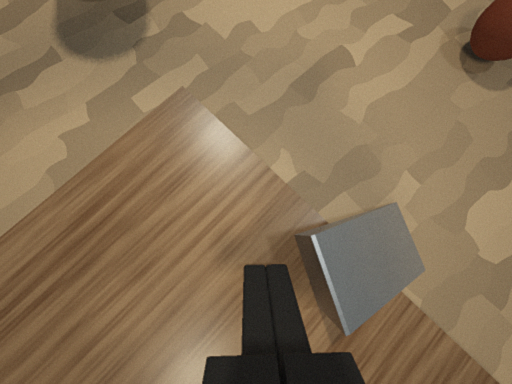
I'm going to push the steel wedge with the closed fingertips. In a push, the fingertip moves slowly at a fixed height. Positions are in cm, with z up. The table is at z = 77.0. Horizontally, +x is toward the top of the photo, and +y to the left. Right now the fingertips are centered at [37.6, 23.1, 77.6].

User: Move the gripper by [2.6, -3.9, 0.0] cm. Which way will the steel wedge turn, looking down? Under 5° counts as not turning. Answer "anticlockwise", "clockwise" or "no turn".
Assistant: clockwise
